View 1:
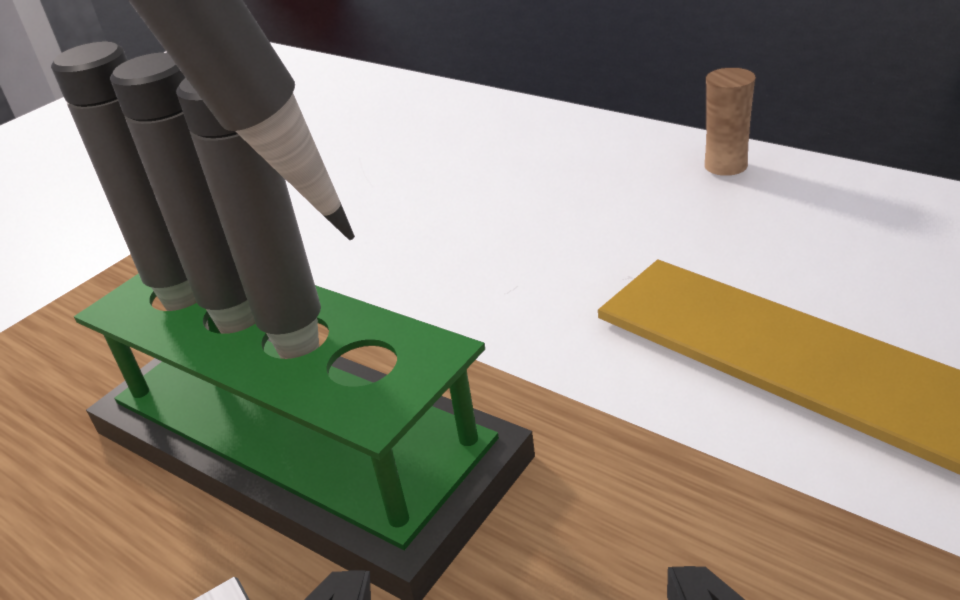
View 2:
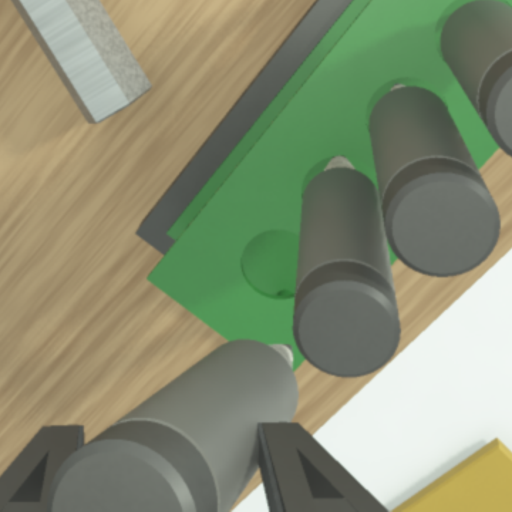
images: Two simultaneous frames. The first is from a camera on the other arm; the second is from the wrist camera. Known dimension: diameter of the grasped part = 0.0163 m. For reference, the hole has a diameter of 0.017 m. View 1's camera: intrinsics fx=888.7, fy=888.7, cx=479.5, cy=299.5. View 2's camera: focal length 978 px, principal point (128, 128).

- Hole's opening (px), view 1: (361, 362)
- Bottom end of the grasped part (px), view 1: (351, 237)
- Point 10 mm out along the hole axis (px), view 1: (353, 329)
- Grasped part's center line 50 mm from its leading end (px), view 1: (220, 48)
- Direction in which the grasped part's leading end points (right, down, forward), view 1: [0.38, 0.64, 0.67]
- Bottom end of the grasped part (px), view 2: (288, 348)
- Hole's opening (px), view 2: (278, 264)
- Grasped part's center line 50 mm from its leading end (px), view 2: (229, 409)
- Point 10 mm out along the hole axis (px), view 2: (276, 282)
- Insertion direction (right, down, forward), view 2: [0.19, -0.25, 0.95]
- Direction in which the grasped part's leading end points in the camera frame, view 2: [0.33, 0.03, 0.94]
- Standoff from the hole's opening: 32.5 mm
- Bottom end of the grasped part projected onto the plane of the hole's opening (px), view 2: (293, 282)
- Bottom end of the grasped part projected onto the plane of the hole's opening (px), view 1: (379, 350)

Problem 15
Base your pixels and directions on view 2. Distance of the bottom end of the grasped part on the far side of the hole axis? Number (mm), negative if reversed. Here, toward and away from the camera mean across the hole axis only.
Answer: 3.7

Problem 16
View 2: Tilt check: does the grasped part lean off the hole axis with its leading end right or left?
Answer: Right

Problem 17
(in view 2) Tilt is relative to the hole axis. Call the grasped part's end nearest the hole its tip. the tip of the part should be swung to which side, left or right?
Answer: left

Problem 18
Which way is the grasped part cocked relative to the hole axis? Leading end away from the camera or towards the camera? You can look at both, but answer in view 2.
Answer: Away

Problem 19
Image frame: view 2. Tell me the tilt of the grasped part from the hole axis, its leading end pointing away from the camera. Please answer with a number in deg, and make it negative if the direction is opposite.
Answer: 16
